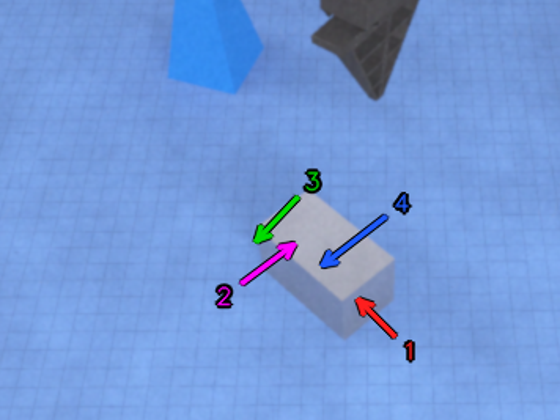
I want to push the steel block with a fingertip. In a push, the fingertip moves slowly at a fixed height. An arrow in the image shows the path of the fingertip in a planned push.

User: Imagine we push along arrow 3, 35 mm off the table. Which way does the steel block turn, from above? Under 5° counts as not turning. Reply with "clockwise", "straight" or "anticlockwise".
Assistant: anticlockwise
